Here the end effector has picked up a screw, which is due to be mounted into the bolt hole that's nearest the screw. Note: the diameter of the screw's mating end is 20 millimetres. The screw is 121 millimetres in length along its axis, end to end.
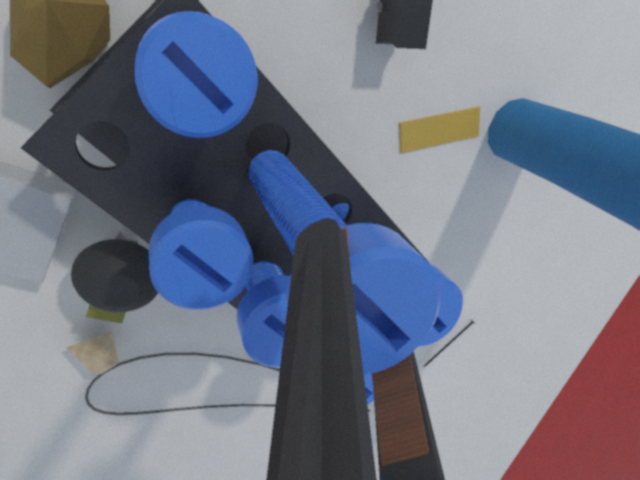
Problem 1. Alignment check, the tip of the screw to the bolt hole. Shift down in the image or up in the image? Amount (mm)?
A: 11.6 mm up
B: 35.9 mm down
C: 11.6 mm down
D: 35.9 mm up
A
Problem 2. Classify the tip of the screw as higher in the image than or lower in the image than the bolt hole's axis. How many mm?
11.6 mm lower
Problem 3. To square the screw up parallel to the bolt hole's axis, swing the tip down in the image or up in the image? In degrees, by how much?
0 degrees
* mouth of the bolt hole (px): [268, 145]
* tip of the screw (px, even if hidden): [269, 171]
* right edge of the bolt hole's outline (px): [290, 143]
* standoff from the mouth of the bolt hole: 0.8 mm
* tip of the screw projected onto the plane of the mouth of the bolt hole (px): [269, 170]
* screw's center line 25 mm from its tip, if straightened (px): [282, 189]
